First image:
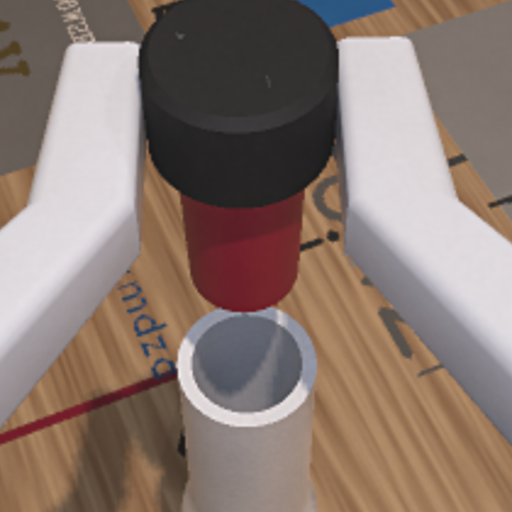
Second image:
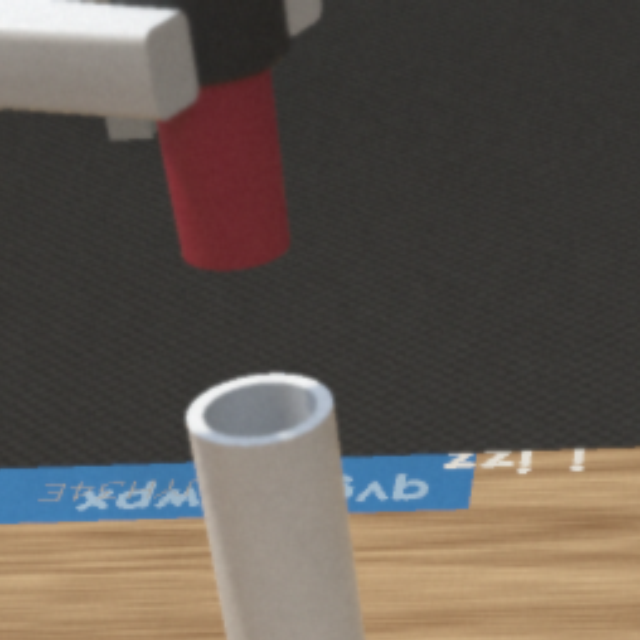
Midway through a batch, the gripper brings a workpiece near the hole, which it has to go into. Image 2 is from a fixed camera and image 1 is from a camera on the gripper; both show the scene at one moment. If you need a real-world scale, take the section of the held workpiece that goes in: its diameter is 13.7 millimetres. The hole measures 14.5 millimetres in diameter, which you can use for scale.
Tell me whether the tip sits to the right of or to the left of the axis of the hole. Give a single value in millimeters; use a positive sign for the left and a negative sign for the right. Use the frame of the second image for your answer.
-0.3
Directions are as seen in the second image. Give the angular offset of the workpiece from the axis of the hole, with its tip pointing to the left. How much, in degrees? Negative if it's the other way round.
0
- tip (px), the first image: [244, 266]
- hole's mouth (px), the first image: [246, 362]
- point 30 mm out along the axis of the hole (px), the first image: [244, 226]
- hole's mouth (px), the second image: [259, 409]
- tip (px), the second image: [236, 247]
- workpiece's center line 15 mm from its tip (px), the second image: [217, 126]
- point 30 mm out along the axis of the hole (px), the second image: [223, 182]
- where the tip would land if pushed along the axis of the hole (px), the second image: [262, 409]
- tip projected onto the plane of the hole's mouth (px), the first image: [246, 360]
